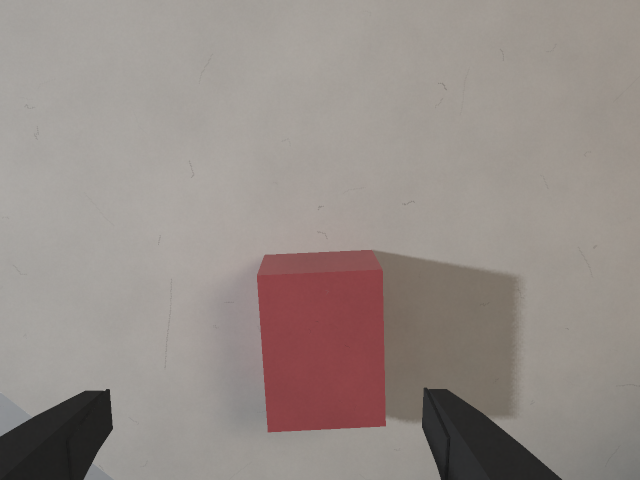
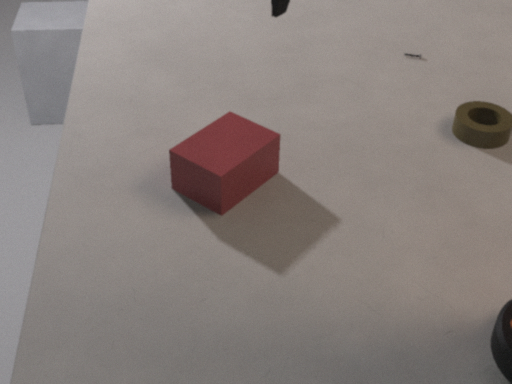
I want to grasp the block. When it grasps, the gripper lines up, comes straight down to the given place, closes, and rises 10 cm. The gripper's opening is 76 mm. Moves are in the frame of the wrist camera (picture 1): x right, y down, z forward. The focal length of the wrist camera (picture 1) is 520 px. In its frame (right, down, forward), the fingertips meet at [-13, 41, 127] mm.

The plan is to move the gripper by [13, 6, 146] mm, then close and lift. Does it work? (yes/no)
yes

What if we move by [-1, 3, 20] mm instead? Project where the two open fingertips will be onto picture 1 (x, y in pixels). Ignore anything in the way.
[137, 396] and [406, 395]
